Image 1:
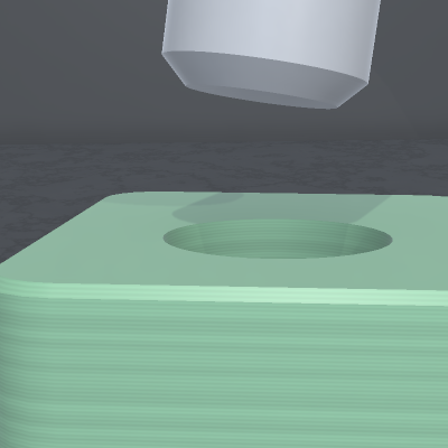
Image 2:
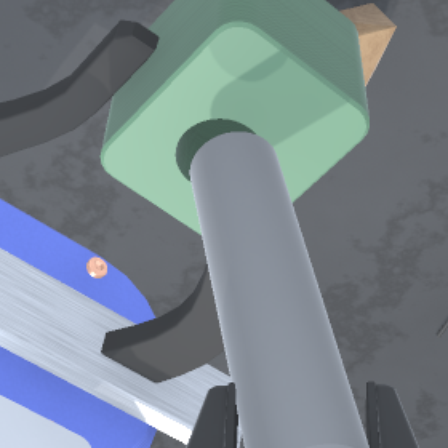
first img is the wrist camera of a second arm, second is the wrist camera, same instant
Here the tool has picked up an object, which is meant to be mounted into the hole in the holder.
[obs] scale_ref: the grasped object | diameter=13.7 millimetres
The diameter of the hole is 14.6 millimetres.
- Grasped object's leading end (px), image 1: (261, 97)
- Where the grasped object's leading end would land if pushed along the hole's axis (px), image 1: (261, 223)
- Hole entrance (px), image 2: (220, 156)

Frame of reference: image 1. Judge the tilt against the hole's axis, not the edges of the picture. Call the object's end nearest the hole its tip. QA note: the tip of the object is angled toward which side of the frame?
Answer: Left
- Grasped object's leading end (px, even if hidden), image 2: (232, 162)
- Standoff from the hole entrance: 8.5 mm
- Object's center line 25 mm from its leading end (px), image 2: (259, 266)

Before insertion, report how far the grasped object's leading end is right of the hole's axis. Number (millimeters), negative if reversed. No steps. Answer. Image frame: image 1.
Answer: -1.1

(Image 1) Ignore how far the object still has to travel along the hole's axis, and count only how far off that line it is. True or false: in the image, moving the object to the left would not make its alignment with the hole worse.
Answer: False
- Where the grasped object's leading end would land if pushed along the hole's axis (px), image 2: (234, 131)

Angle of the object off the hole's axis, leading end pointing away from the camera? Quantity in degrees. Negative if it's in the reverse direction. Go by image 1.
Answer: -6.4
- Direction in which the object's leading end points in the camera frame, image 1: [-0.14, 0.98, 0.14]
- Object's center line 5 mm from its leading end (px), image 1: (271, 20)

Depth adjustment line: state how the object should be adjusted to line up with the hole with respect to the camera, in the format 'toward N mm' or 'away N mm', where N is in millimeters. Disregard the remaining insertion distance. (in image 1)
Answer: toward 5.2 mm

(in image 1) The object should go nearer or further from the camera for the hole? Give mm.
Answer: Nearer, 5.2 mm.
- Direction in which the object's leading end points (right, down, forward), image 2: [-0.19, -0.52, 0.83]
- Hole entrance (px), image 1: (277, 236)
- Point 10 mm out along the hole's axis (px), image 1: (279, 75)
